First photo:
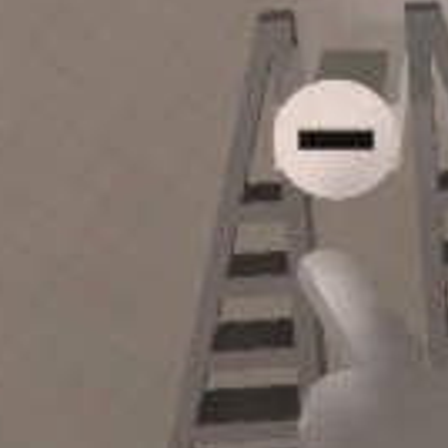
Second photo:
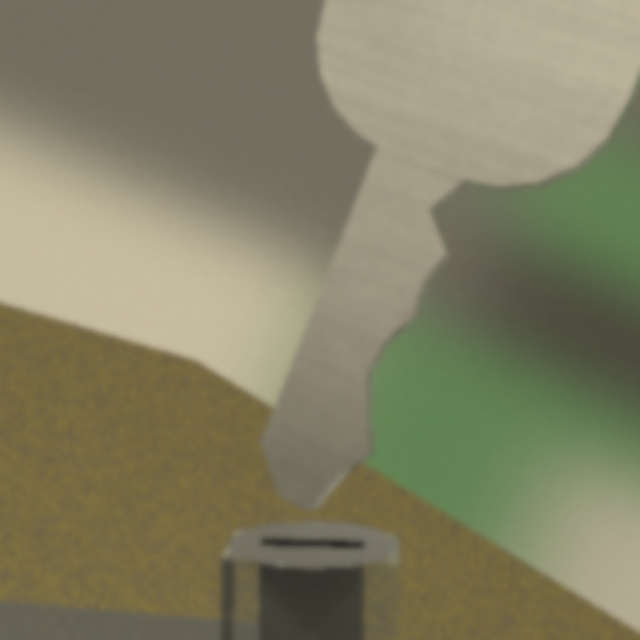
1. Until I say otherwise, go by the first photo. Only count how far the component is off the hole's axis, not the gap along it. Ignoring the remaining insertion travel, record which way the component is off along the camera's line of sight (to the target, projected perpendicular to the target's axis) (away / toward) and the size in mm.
Away, 11 mm
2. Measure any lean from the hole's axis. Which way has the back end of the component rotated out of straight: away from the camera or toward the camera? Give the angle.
Toward the camera, 7°
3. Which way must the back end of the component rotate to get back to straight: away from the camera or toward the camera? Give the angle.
Away from the camera, 7°
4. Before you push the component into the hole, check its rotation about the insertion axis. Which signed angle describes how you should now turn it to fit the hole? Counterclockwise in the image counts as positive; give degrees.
+14°
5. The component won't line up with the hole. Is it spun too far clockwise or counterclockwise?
It's spun 14° too far clockwise.
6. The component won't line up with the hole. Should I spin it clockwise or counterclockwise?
Spin it 14° counterclockwise.
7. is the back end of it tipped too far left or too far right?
right
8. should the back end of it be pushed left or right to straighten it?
left
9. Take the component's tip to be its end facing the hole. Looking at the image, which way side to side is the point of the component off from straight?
Left
